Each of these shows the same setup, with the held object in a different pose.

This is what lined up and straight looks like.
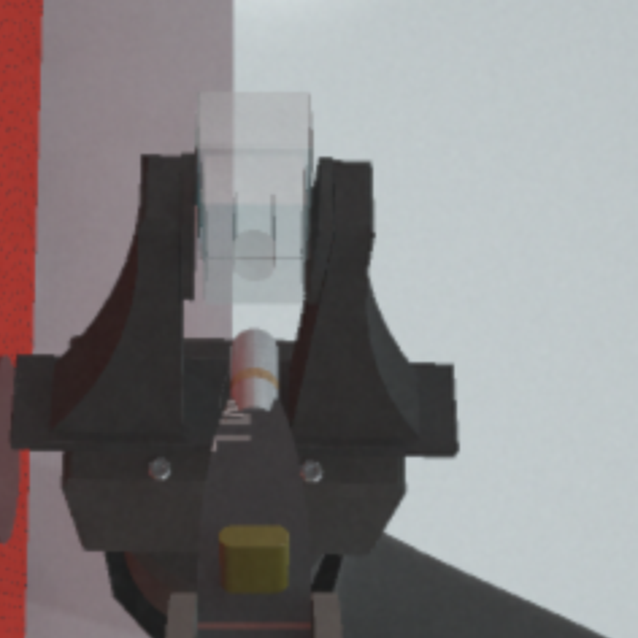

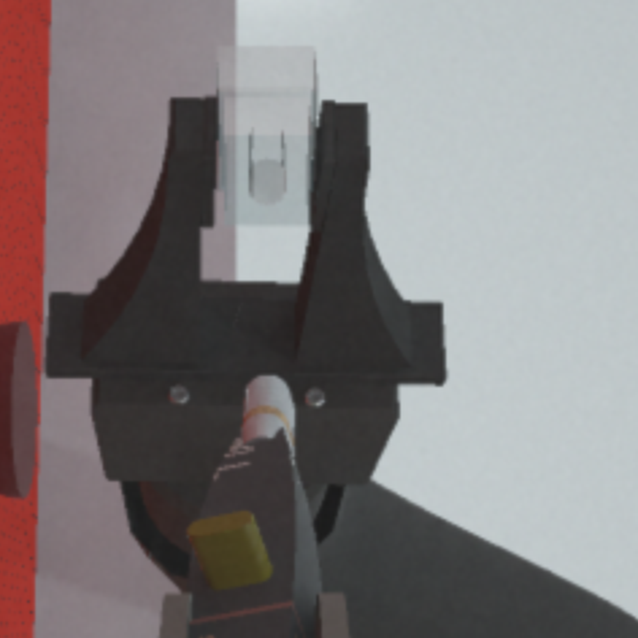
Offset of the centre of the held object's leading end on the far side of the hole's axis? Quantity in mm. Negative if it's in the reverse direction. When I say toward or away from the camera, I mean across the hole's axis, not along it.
0.2
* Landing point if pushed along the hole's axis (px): (267, 183)
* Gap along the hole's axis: 57.6 mm

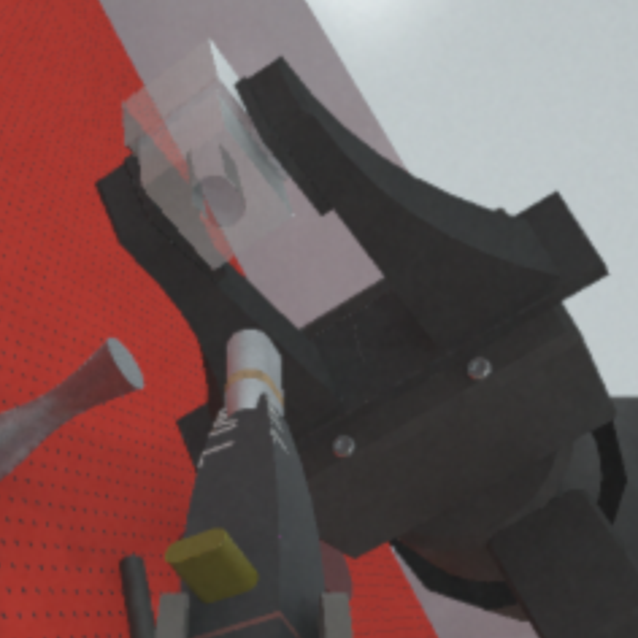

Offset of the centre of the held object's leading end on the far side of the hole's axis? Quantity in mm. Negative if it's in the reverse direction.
8.1
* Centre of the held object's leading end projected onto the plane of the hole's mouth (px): (232, 247)
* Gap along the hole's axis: 29.4 mm

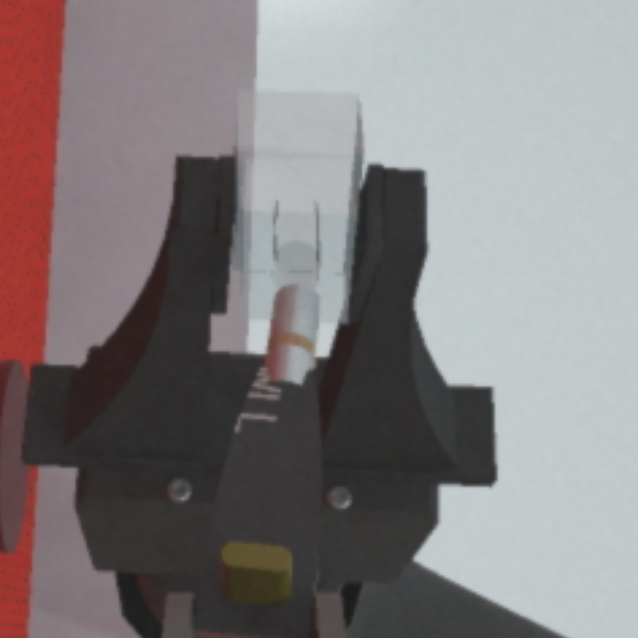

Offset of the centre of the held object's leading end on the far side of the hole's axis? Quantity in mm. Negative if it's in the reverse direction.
-1.7
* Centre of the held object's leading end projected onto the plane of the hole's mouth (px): (297, 258)
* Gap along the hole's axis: 10.8 mm
